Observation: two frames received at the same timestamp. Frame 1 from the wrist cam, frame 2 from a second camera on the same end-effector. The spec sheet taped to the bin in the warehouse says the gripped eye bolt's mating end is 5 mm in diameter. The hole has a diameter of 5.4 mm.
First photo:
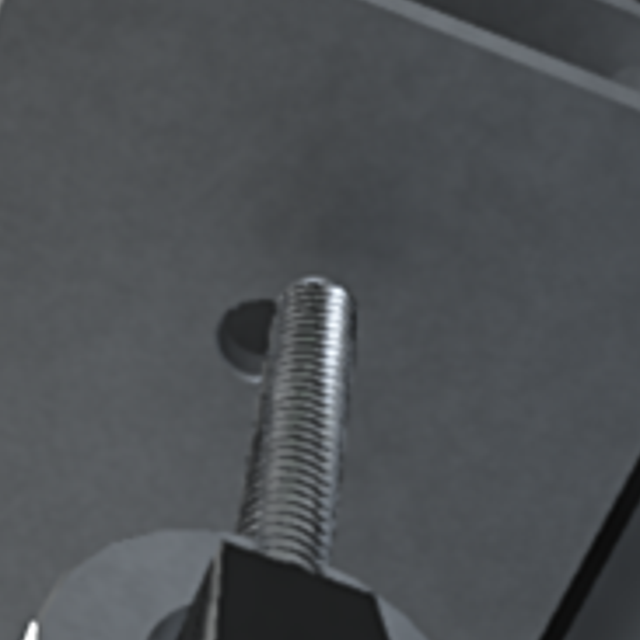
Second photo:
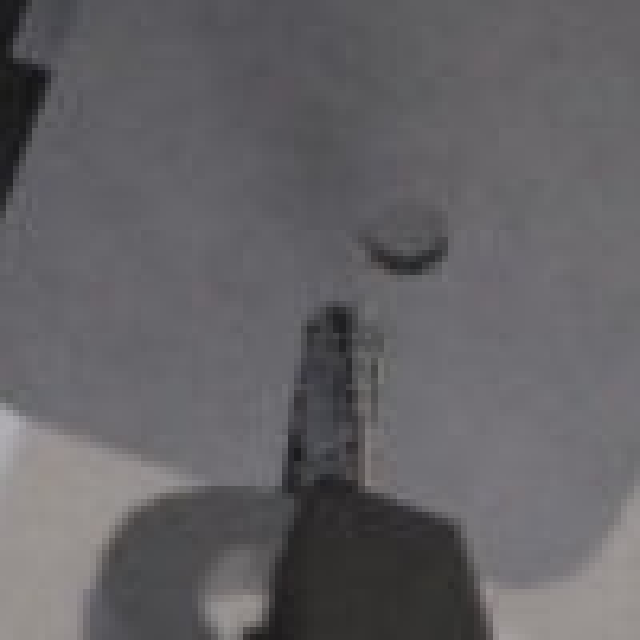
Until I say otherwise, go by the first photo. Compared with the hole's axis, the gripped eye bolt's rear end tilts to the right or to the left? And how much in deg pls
left, 1 deg

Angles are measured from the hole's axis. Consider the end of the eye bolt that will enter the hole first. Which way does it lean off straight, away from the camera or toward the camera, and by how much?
Toward the camera, 4°

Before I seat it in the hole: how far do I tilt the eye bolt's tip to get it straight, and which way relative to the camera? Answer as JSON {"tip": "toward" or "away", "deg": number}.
{"tip": "away", "deg": 4}

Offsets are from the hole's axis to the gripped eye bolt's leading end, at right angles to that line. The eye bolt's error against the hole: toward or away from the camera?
Toward

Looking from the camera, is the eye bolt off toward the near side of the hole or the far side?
Near side

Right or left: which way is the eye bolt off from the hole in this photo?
It's off to the right.

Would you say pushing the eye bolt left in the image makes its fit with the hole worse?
No
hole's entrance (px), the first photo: [262, 341]
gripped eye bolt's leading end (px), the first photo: [317, 312]
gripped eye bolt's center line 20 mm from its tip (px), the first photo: [285, 523]
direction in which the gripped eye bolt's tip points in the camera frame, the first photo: [0.05, -0.46, 0.89]
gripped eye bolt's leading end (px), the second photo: [343, 333]
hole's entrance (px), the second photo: [403, 240]
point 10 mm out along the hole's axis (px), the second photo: [395, 316]
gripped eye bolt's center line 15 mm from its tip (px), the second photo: [330, 449]
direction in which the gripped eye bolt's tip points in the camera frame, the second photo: [-0.01, -0.33, 0.94]
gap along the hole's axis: 4 mm
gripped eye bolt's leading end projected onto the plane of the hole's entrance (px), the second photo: [349, 299]
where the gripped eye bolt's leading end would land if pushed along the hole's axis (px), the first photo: [321, 277]

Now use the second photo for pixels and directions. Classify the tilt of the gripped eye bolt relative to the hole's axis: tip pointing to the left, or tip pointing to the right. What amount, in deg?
left, 1 deg
